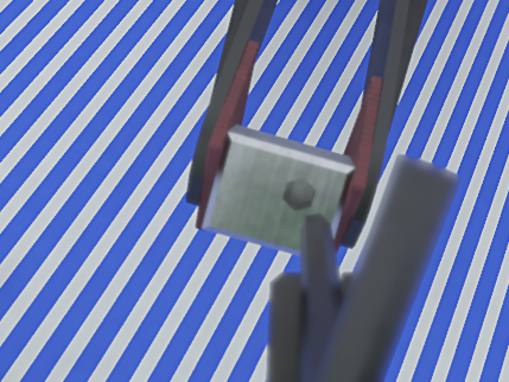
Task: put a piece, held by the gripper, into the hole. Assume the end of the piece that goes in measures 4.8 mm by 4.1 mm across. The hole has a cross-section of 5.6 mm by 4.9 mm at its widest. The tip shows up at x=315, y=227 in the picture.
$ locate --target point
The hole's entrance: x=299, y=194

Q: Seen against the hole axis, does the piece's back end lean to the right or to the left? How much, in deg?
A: Right, 0.5 degrees
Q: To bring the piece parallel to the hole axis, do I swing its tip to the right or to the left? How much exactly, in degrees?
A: Right, 0.5 degrees
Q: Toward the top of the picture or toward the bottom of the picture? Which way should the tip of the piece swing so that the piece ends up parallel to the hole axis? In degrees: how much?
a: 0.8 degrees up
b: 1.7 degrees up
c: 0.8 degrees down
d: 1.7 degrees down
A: d
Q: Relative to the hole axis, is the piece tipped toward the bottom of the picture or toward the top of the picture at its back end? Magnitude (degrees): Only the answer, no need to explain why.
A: Down, 1.7 degrees
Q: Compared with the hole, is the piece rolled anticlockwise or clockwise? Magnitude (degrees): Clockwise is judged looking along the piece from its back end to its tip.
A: Clockwise, 2.8 degrees
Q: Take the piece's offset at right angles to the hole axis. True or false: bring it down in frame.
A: False
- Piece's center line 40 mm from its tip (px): x=324, y=329
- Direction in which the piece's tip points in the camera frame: [0.00, -0.17, 0.99]
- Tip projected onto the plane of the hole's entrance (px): x=314, y=218
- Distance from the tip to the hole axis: 4.7 mm
